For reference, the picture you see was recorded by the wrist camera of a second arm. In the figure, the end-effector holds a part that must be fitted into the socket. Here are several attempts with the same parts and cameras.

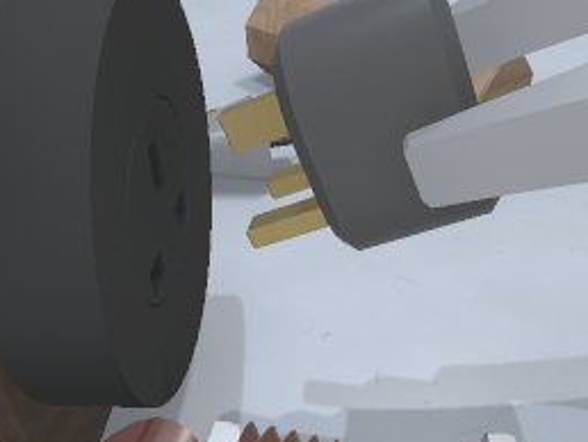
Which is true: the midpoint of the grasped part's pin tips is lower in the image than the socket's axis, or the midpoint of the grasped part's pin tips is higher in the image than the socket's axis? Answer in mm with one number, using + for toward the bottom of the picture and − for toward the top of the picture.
-6.6

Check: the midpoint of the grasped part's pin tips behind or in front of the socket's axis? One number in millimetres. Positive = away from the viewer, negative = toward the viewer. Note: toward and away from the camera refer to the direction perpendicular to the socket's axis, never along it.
3.4

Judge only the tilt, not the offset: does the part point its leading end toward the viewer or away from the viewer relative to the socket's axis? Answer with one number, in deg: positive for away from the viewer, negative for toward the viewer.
12

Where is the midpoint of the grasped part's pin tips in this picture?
(243, 167)

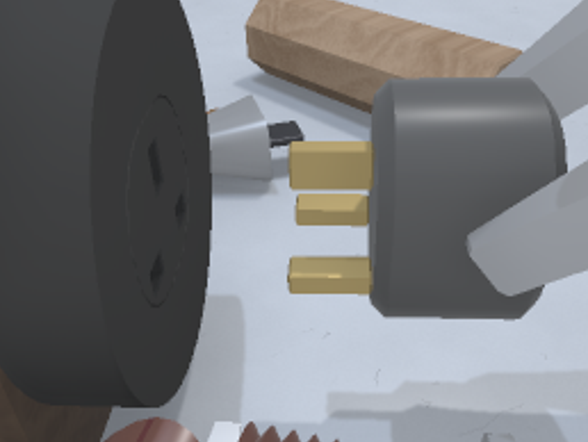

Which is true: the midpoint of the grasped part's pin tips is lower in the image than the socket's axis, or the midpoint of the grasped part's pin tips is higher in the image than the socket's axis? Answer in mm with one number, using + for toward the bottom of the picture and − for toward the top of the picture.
-0.2

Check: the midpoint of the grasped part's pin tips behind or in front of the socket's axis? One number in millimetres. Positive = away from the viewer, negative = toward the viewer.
-0.1

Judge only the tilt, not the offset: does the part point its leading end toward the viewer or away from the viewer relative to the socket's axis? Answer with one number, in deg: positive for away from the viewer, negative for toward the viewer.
0

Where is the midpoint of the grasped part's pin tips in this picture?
(290, 200)

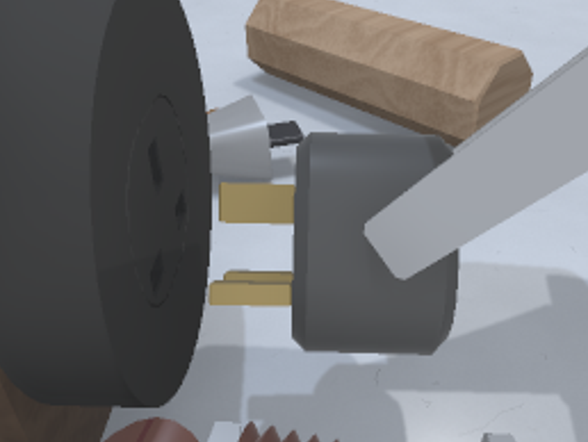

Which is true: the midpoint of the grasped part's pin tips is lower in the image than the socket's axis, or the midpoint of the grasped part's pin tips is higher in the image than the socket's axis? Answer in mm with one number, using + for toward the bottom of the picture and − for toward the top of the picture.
7.7

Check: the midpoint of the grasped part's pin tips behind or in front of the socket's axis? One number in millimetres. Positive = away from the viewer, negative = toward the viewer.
6.4

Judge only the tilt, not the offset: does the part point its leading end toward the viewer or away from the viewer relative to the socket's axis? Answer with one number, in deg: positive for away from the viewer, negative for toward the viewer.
-3

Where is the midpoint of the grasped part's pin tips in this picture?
(219, 239)

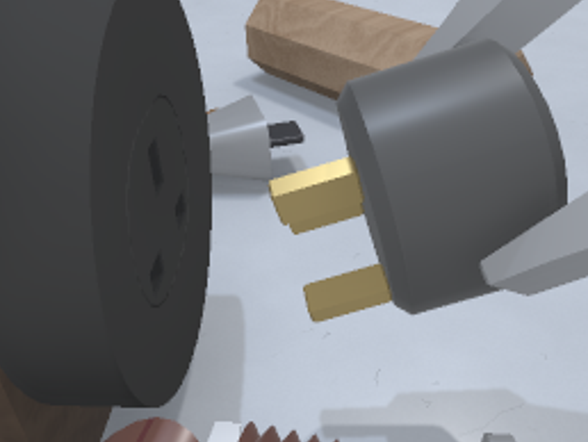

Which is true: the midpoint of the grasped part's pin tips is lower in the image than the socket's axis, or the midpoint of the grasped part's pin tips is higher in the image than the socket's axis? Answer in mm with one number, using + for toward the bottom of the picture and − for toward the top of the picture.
5.5

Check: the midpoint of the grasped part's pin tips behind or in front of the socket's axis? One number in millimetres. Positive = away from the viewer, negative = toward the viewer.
-4.8

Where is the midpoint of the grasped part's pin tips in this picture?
(285, 230)

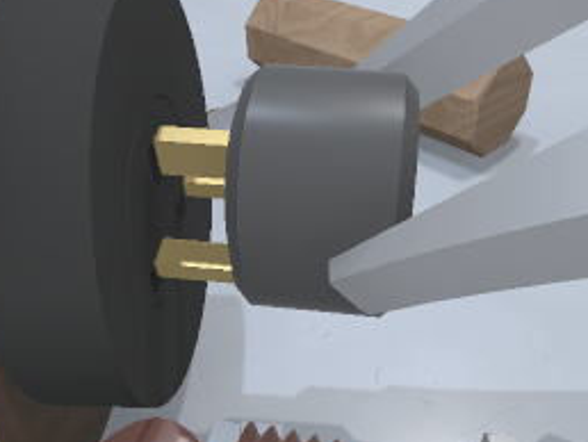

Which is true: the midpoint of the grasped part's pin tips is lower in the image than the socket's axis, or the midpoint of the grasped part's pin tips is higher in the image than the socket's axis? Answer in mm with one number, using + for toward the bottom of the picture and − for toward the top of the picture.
-3.8

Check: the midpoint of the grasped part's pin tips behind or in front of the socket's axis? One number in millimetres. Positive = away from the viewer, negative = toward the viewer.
-3.1

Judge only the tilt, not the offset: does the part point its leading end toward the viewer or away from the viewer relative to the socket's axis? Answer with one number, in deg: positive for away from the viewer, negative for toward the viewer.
2

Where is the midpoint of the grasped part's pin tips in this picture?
(165, 180)

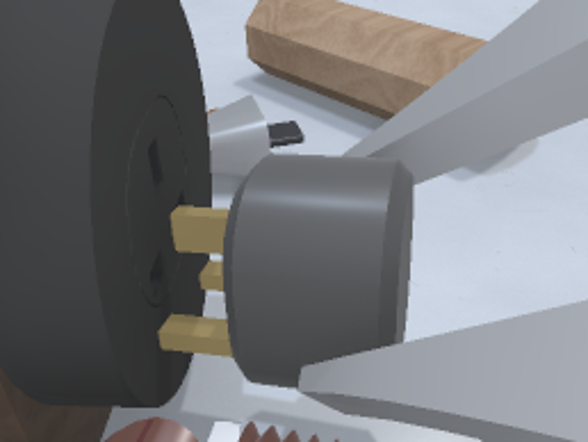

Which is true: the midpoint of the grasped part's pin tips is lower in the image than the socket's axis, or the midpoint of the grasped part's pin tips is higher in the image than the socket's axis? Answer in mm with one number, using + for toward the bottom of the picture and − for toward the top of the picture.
12.1

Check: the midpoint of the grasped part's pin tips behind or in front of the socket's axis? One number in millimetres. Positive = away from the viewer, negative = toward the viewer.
4.5

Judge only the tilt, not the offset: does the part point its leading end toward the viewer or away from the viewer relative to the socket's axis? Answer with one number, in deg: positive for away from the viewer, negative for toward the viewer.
9

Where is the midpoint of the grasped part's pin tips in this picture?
(179, 261)

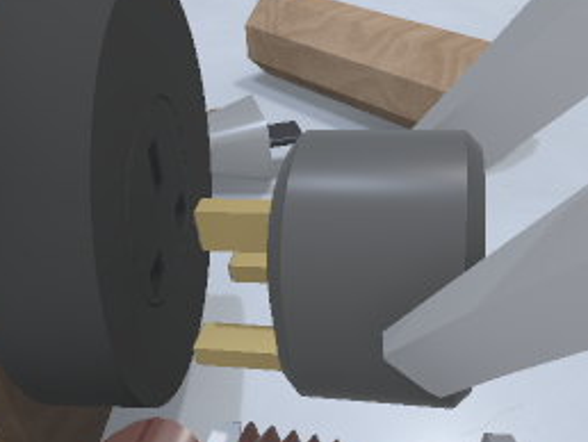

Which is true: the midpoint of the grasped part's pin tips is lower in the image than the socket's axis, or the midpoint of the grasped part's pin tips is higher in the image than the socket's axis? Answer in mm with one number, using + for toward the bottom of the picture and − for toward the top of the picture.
10.9

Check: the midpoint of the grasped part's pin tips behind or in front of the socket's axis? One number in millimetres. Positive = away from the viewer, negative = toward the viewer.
-12.6

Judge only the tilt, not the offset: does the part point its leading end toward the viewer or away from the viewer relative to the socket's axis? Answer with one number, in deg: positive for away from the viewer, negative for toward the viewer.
8

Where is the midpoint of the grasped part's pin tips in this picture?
(207, 259)

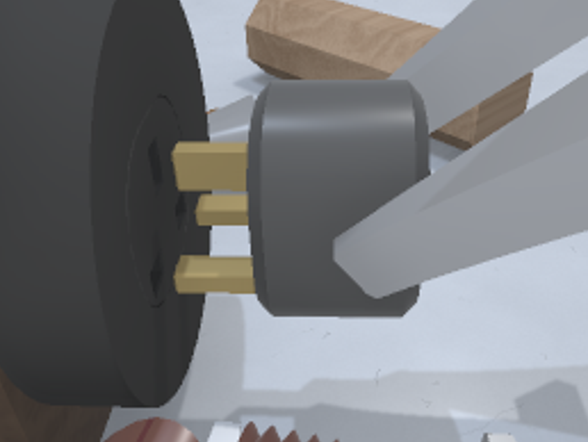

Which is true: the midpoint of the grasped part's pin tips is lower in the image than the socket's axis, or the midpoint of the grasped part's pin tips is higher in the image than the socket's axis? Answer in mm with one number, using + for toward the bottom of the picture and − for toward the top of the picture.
0.0

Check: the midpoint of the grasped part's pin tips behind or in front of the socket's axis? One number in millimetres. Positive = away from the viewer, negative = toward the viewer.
0.0

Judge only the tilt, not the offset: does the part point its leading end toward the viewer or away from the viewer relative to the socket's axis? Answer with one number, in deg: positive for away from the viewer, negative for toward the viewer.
0

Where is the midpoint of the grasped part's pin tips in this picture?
(181, 200)
